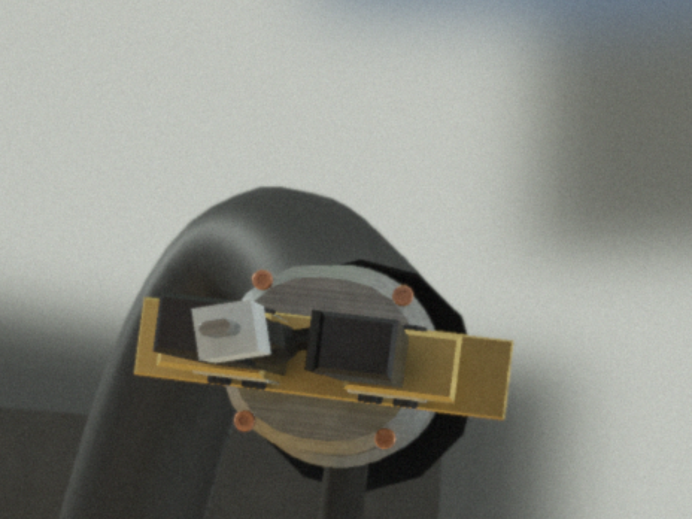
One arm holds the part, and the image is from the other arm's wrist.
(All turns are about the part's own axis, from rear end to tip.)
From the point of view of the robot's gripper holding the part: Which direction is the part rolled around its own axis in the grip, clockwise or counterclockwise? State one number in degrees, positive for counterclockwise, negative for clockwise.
-15.7
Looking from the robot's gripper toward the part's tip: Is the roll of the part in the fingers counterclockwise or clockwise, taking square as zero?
Clockwise
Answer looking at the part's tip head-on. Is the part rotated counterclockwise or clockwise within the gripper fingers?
Counterclockwise
